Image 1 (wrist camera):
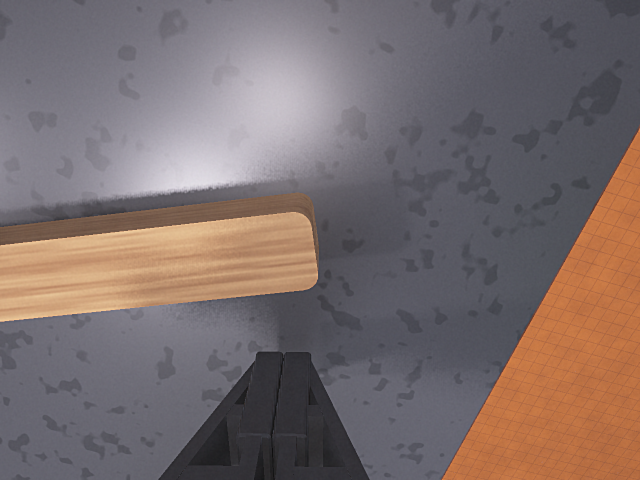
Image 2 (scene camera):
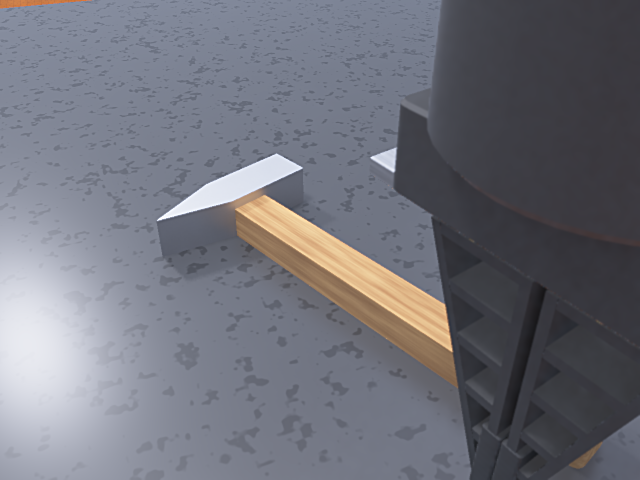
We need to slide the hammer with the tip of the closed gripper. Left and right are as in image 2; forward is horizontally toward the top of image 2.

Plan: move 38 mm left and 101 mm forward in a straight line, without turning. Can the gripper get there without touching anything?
No
